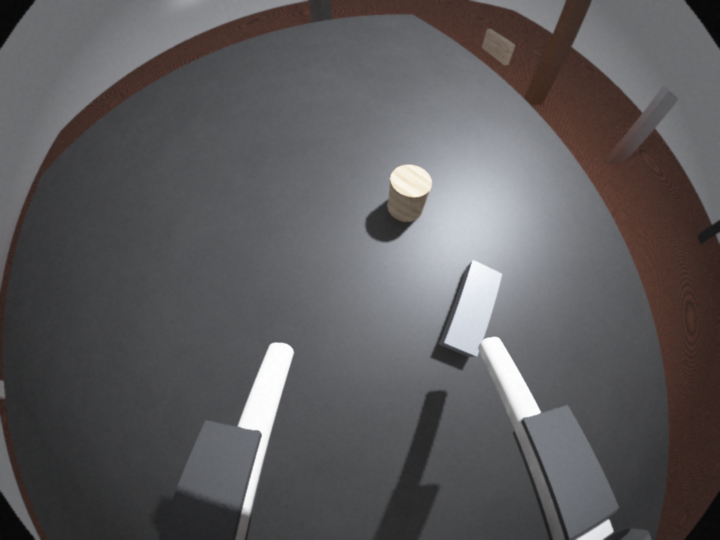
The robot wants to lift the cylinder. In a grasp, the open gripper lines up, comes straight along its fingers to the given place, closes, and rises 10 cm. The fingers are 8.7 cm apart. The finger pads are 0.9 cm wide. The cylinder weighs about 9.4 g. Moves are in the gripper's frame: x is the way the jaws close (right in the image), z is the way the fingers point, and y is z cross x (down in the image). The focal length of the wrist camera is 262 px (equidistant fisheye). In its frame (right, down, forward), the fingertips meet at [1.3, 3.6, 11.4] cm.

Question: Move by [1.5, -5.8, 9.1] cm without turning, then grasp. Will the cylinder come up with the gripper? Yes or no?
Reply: Yes

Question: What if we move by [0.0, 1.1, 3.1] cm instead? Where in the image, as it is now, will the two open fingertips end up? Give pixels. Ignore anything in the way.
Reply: [308, 327] and [455, 324]

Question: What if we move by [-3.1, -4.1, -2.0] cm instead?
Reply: [187, 295] and [438, 295]
